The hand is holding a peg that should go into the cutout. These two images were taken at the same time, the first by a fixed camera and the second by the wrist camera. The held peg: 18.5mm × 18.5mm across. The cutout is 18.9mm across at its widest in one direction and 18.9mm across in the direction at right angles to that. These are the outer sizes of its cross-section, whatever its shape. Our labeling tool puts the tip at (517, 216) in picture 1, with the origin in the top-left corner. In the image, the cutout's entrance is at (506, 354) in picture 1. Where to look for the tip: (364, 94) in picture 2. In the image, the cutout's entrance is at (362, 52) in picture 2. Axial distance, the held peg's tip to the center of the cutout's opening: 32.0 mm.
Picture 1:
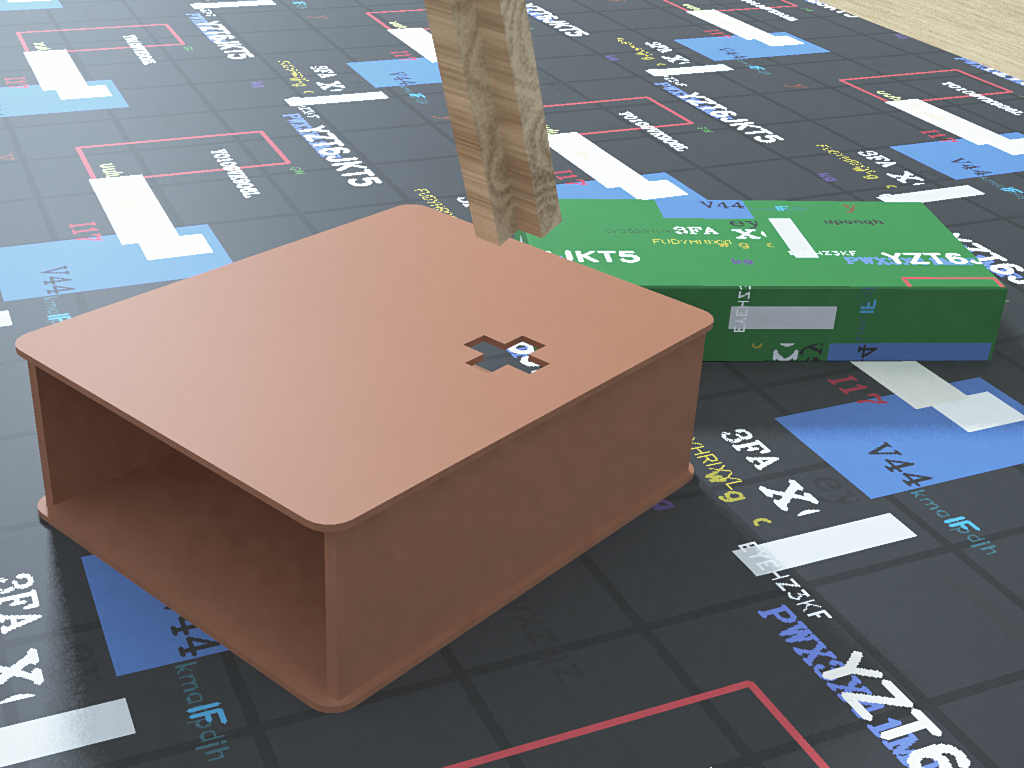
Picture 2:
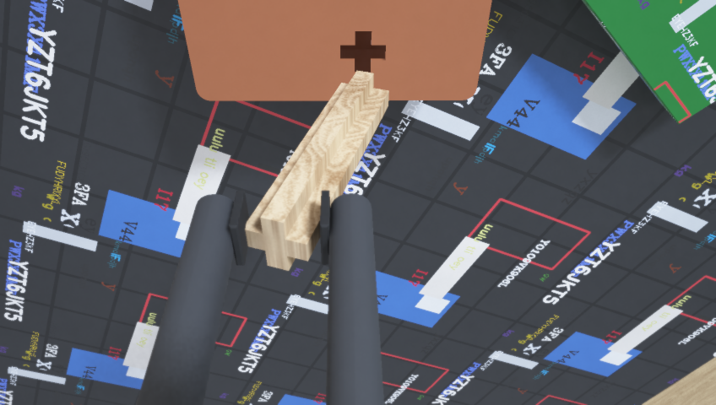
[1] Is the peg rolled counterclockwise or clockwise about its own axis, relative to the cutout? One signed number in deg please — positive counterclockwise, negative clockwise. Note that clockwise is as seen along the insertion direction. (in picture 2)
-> 0
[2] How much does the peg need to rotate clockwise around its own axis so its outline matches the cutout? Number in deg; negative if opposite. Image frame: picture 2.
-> 0
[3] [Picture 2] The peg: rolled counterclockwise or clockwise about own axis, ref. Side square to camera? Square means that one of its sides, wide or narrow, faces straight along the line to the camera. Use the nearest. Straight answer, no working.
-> Counterclockwise
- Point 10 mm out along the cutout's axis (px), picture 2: (363, 64)
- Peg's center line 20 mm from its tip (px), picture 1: (501, 133)
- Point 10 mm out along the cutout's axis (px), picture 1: (508, 312)
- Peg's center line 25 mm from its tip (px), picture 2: (343, 129)
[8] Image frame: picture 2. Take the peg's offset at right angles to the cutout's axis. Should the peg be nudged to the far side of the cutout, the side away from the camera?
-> No
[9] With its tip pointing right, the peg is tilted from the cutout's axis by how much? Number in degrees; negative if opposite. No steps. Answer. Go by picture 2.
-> +19
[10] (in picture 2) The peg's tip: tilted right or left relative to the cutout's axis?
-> Right
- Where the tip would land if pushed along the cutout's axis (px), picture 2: (362, 55)
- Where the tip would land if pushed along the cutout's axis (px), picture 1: (509, 356)
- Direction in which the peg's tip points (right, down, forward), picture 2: [0.30, -0.63, 0.71]
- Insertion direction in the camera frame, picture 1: [-0.05, 0.88, 0.47]
